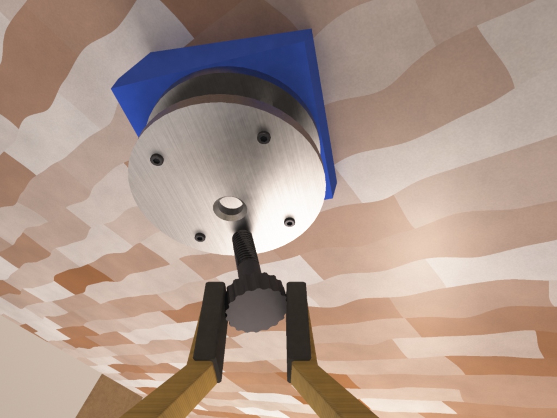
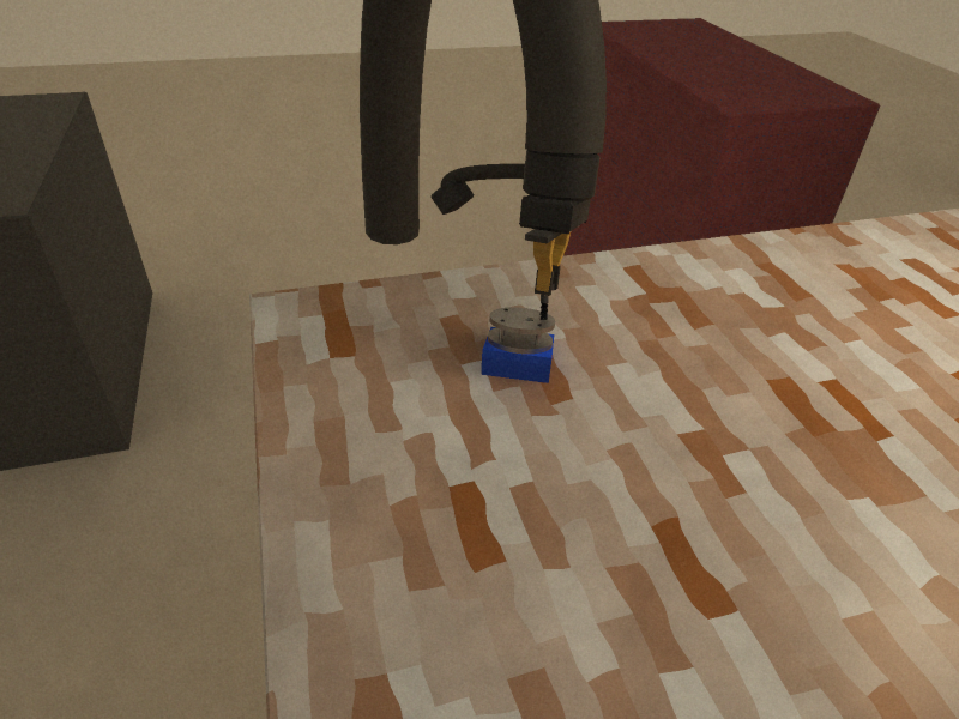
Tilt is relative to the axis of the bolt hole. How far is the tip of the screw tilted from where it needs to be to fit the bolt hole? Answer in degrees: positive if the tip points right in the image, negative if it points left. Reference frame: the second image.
+5.3°
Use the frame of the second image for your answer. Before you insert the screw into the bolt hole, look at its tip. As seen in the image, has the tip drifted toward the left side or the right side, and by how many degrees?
The right side, 5.3 degrees
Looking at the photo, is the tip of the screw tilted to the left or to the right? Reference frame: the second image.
To the right.
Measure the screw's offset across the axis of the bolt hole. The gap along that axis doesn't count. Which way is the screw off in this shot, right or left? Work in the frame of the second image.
It's off to the right.
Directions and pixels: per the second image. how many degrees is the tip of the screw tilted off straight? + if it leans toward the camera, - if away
+13.7°
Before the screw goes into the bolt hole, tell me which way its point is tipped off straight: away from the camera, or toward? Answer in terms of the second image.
Toward
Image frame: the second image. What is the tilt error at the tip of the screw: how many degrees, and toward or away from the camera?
13.7° toward the camera
